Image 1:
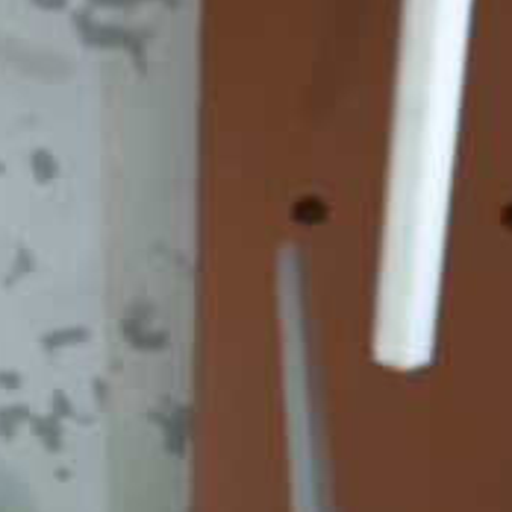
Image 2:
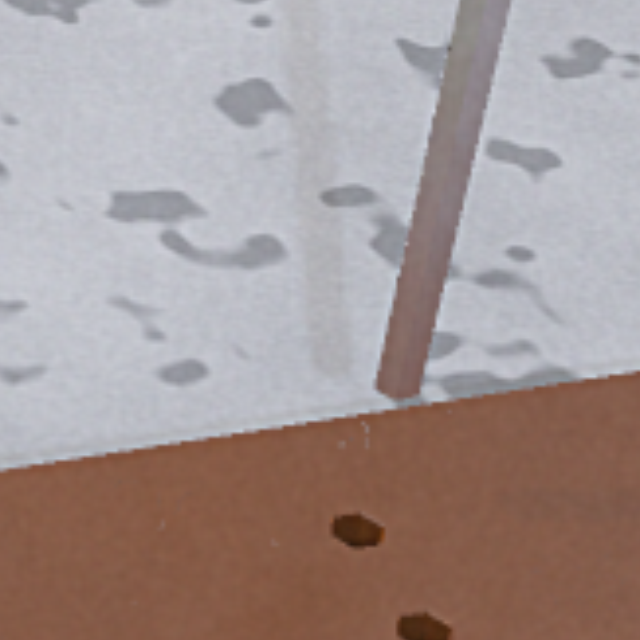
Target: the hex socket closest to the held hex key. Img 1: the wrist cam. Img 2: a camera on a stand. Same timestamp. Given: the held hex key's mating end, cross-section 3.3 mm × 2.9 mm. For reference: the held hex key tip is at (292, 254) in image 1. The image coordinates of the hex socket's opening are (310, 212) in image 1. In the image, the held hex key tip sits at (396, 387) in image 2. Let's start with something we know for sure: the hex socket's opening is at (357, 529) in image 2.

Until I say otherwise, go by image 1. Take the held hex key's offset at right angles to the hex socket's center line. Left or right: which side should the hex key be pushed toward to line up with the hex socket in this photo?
right
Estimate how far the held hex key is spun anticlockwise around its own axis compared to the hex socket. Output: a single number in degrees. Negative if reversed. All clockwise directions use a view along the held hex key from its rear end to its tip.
-1.2
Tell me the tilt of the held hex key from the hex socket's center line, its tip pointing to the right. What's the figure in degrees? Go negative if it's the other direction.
0.3
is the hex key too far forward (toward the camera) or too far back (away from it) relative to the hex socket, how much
too far forward, 1.9 mm
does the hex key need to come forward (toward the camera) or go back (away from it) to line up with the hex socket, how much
back, 1.9 mm
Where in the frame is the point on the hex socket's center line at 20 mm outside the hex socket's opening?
(323, 332)
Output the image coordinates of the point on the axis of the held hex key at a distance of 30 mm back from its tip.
(310, 482)
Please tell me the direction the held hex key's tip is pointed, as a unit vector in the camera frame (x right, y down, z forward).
[0.07, -0.51, 0.85]
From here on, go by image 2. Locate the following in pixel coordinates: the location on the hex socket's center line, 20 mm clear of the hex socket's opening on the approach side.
(421, 288)
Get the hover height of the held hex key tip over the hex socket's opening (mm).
10.1 mm
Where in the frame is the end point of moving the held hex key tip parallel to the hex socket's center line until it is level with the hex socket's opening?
(365, 504)
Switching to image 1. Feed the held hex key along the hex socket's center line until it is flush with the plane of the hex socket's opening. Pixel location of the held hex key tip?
(287, 197)
